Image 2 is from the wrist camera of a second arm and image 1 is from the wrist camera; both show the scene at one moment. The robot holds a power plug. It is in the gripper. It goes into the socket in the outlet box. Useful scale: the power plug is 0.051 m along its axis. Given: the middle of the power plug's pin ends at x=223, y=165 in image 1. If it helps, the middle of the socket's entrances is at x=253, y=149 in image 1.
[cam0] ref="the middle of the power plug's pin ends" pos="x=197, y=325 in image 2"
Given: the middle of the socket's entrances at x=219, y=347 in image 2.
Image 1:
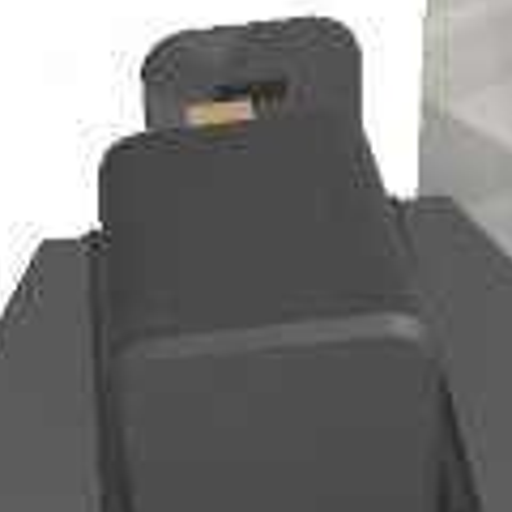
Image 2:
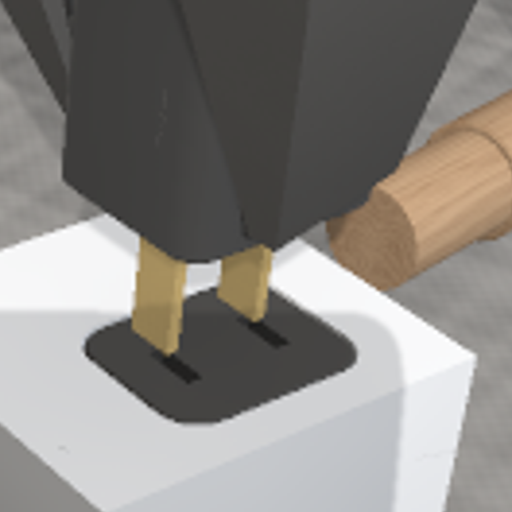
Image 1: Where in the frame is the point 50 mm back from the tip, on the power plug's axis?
x=276, y=475
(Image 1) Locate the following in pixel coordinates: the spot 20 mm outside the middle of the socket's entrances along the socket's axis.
x=273, y=252
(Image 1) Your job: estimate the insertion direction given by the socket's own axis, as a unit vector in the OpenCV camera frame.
[0.02, -0.62, 0.78]
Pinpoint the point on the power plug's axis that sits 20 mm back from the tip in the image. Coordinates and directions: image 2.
x=217, y=167
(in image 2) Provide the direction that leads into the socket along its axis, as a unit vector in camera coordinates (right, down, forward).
[-0.02, 0.78, 0.63]
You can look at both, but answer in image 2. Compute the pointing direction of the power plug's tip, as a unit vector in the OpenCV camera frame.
[-0.03, 0.78, 0.62]
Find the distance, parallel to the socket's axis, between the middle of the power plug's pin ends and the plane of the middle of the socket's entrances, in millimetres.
1.4 mm
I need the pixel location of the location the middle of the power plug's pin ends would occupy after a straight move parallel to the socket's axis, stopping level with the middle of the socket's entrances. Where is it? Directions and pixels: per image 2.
x=196, y=336
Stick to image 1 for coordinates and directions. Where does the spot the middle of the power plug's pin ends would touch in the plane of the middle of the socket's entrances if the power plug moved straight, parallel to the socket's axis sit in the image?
x=222, y=158
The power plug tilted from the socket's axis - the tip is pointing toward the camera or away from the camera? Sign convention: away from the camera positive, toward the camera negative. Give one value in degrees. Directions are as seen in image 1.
1
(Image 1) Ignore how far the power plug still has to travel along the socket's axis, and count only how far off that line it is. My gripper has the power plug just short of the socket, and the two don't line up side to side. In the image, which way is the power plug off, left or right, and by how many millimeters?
Left, 3.3 mm
